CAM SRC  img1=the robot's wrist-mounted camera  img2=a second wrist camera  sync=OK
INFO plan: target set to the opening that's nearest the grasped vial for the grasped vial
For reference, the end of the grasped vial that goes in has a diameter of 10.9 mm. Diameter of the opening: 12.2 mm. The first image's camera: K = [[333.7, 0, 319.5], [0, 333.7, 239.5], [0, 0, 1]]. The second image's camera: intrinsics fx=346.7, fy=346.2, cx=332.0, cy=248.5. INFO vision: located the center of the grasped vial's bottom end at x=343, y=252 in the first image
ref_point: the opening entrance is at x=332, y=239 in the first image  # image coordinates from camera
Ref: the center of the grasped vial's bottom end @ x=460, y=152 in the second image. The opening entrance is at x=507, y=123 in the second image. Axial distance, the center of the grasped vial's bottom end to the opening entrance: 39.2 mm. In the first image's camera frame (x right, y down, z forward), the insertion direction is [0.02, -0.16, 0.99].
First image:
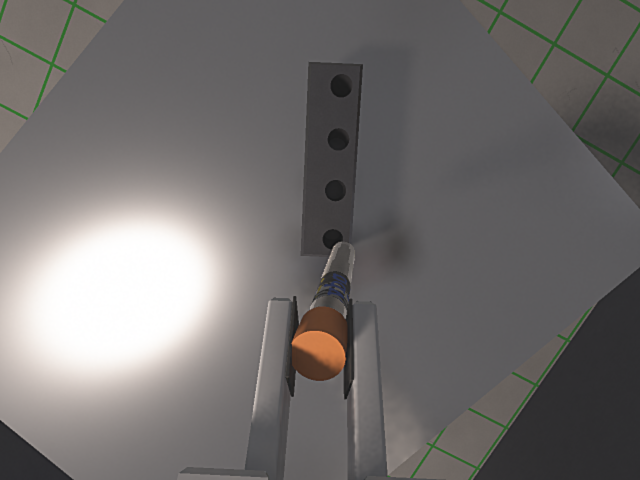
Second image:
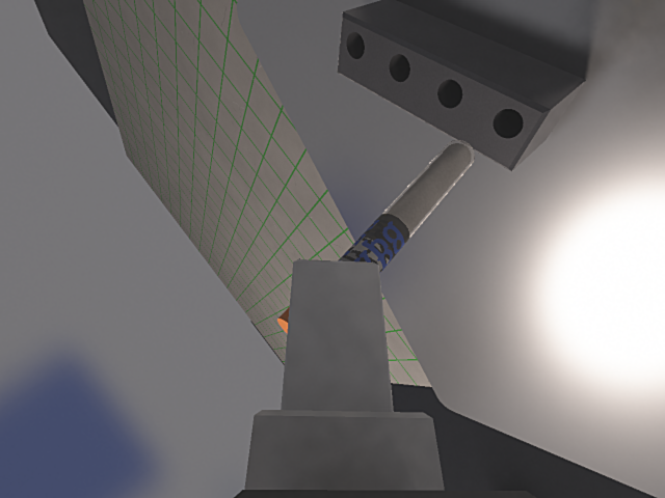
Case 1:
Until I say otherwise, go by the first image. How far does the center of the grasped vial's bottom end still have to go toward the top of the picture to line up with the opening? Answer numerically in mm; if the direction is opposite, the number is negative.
-0.1

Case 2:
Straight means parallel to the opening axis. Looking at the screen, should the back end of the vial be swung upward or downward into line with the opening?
upward
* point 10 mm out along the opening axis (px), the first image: x=333, y=242
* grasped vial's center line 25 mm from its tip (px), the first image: x=339, y=270
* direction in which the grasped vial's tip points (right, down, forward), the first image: [0.14, -0.25, 0.96]
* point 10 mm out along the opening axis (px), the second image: x=496, y=132
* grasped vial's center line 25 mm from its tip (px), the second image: x=422, y=195
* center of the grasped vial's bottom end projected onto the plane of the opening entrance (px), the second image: x=512, y=113
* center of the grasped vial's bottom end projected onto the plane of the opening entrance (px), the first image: x=340, y=239
